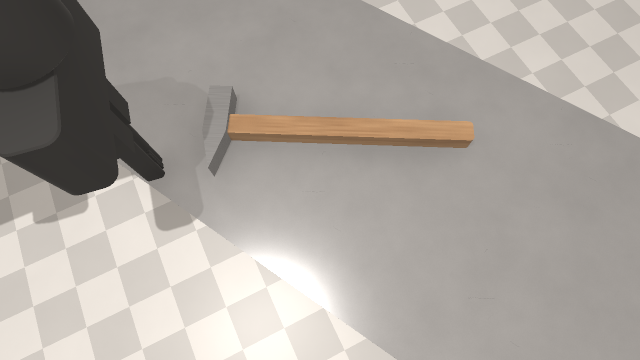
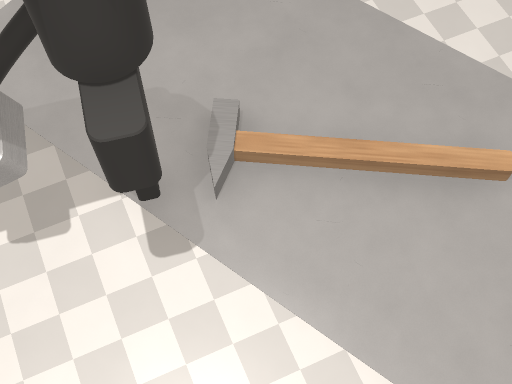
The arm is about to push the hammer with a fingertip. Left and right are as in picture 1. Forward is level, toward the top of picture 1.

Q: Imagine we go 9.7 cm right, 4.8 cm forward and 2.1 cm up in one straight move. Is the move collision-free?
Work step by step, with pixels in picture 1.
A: Path of the gripper's tip: [154, 168] to [265, 106]
Height above the table: 0.5 cm to 2.6 cm
After 4.2 cm, a finger hits the hammer at [204, 145].
Answer: No
